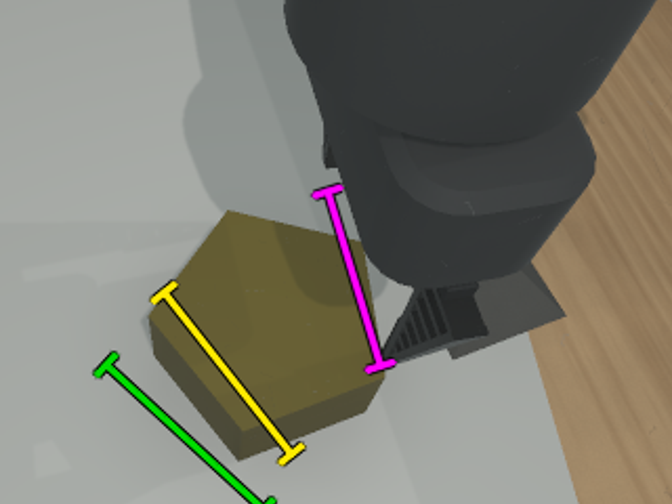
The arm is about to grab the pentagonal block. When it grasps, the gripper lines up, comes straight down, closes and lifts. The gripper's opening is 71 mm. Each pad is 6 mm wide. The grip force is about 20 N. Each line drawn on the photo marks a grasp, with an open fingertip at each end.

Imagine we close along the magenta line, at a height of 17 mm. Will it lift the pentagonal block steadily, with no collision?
No.
